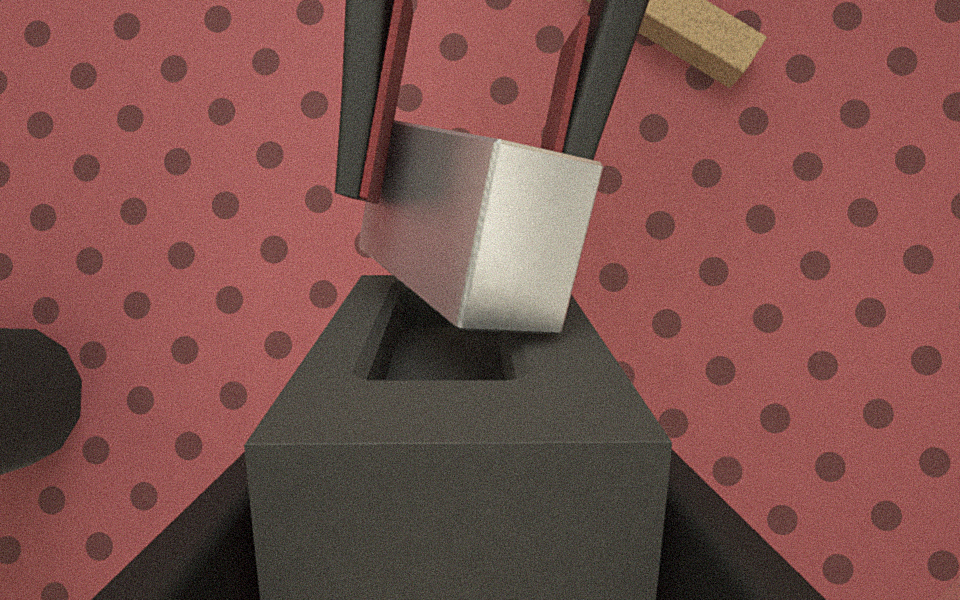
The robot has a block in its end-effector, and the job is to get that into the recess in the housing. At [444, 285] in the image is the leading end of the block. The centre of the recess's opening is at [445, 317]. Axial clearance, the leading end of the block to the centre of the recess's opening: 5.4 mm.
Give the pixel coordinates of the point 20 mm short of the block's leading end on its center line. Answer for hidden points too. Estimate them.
[463, 191]

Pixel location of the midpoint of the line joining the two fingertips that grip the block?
[452, 218]

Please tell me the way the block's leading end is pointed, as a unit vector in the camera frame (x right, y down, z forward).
[-0.20, 0.95, 0.24]

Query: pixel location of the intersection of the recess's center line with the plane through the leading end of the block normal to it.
[445, 292]

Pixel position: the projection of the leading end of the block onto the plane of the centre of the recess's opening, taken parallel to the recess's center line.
[445, 309]

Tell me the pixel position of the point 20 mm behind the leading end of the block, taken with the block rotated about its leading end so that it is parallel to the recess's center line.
[444, 189]

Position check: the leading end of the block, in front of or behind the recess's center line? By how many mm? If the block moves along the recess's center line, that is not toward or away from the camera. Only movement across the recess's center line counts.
5.9 mm behind

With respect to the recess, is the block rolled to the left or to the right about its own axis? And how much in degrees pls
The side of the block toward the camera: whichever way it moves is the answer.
26° right

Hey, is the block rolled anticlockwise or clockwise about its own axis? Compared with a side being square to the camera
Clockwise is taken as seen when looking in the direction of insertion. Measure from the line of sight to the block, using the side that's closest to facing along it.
Anticlockwise

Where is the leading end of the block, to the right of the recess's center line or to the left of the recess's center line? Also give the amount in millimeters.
0.2 mm left

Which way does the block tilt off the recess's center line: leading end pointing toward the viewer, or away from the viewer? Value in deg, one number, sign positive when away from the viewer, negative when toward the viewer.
-1

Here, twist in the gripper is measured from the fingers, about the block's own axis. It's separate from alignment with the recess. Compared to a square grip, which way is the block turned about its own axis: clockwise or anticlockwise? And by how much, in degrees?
26° anticlockwise

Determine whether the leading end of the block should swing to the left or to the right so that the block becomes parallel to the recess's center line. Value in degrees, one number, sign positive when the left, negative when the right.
-11

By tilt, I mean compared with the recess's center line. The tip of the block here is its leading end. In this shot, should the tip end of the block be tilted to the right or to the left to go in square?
It should be tilted to the right.
